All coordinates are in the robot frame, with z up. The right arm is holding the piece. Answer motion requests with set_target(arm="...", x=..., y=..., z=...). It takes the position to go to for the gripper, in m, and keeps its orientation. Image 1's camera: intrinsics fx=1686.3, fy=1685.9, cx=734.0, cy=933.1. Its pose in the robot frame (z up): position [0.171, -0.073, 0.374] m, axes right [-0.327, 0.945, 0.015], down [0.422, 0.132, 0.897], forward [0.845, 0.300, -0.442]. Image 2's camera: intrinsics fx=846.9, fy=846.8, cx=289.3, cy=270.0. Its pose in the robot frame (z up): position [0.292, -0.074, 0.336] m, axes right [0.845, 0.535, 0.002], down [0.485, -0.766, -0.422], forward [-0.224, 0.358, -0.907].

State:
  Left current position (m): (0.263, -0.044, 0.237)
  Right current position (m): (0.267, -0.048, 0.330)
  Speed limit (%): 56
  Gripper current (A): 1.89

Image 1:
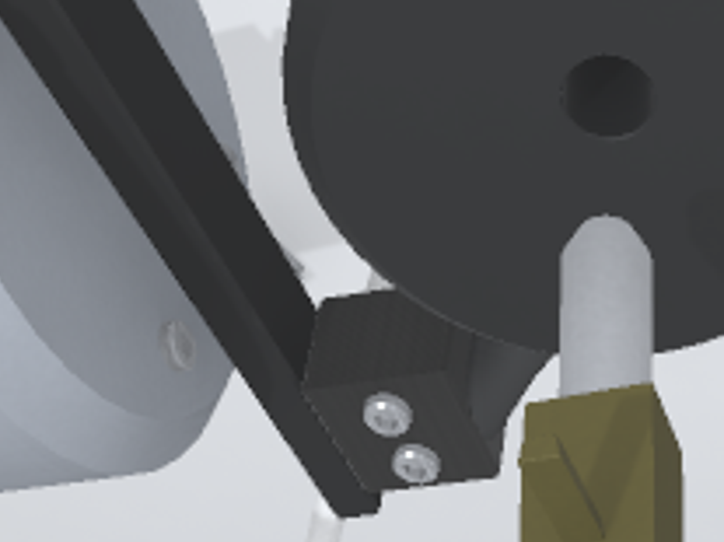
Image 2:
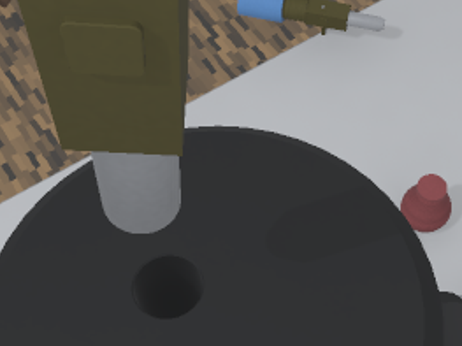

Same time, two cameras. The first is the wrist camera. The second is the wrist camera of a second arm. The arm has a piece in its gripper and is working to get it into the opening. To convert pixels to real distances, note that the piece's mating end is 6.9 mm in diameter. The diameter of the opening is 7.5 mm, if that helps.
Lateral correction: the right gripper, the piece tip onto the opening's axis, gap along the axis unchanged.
set_target(arm="right", x=0.267, y=-0.048, z=0.330)
